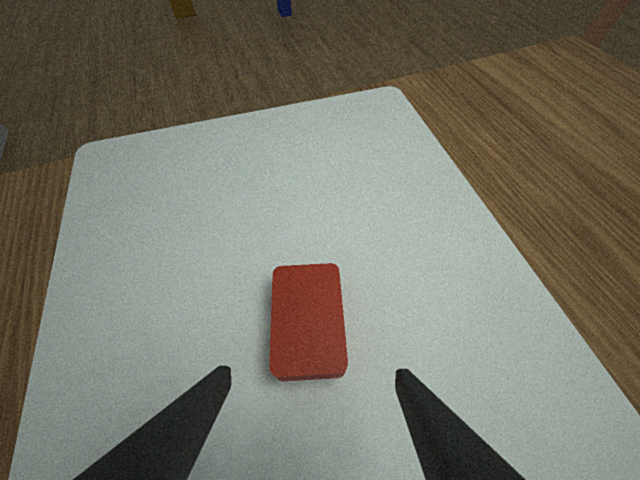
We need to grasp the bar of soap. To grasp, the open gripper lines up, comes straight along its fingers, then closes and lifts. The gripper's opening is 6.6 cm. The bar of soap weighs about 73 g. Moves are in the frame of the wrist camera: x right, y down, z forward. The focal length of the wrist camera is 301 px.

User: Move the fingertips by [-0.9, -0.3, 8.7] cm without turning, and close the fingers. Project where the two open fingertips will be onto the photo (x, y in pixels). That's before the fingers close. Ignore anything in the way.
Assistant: [255, 315] and [351, 316]

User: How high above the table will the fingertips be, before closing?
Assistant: 2.5 cm

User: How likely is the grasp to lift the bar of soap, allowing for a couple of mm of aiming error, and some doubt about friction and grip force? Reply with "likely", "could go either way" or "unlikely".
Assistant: could go either way

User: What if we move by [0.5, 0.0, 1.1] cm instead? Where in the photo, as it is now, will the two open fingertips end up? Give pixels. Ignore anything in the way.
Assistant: [250, 365] and [400, 367]
